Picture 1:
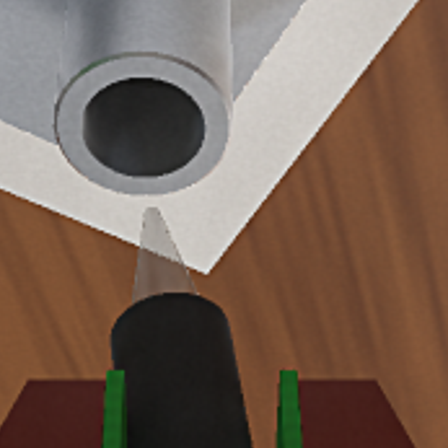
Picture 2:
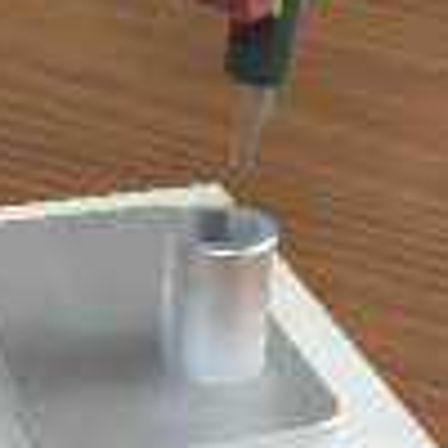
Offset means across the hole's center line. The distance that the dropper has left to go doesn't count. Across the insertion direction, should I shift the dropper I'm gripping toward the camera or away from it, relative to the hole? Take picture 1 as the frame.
I should shift it toward the camera.

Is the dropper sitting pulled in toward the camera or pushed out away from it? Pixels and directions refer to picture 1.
Pushed out away from the camera, 2.0 mm.

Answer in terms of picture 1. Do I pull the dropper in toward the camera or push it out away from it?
Pull it in toward the camera, 2.0 mm.

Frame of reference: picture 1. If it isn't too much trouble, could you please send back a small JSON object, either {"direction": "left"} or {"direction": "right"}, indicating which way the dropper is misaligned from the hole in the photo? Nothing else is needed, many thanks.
{"direction": "right"}

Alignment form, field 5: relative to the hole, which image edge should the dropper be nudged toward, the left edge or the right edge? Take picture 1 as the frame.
Left edge

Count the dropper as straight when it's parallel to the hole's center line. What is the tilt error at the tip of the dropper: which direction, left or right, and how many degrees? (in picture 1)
Left, 7°

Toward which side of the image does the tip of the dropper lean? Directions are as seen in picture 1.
Left

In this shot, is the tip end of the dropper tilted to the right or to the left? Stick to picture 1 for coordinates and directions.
It's tilted to the left.
